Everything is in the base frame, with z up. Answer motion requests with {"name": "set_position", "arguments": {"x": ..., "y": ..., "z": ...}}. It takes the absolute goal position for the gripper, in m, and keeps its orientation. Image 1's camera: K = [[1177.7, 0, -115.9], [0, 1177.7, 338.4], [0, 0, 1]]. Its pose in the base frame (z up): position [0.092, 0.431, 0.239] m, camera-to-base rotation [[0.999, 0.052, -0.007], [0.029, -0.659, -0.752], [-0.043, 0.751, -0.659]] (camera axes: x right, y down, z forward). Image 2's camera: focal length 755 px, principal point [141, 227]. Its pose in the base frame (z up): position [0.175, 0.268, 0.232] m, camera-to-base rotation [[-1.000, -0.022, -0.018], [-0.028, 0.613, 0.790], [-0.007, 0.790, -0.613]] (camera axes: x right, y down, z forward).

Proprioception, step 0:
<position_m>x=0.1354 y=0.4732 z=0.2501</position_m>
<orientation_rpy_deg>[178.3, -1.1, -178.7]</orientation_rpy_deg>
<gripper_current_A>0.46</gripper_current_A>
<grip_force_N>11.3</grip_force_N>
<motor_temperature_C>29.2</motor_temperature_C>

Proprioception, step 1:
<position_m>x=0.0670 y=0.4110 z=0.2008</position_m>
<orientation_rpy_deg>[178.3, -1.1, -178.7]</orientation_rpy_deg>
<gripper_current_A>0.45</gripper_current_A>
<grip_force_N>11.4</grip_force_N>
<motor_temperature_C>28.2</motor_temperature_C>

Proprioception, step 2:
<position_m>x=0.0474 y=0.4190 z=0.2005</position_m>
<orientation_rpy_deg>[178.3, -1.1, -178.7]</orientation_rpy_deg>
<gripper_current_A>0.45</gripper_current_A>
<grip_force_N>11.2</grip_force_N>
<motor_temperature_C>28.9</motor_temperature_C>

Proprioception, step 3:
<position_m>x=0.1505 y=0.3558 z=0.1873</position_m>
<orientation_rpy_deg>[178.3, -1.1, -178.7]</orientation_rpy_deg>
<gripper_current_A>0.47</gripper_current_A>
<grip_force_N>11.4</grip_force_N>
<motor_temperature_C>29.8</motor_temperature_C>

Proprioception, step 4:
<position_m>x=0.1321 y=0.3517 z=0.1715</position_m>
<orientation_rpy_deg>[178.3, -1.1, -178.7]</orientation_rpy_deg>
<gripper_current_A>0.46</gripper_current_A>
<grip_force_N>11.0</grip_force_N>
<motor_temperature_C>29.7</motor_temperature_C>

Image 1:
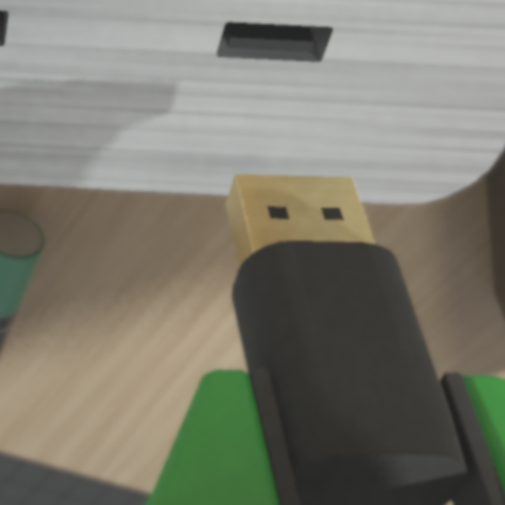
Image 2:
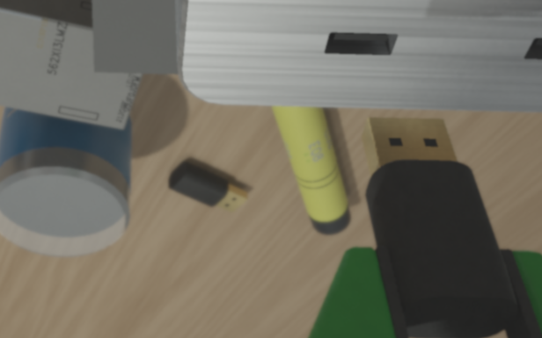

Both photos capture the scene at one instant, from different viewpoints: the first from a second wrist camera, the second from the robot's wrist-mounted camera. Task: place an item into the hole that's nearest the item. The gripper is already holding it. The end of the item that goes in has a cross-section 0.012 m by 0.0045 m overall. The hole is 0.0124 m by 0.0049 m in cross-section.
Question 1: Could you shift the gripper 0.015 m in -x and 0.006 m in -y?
{"name": "set_position", "arguments": {"x": 0.1171, "y": 0.3457, "z": 0.1715}}

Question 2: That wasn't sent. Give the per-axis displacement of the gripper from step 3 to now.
x=-0.0184 y=-0.0041 z=-0.0158

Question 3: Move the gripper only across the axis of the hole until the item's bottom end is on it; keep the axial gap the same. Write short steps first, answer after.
Now at x=0.1321 y=0.3517 z=0.1715
Move by x=0.0021 y=0.0020 z=0.0000
x: 0.1321 + 0.0021 = 0.1342
y: 0.3517 + 0.0020 = 0.3537
z: 0.1715 + 0.0000 = 0.1715
So: {"name": "set_position", "arguments": {"x": 0.1342, "y": 0.3537, "z": 0.1715}}
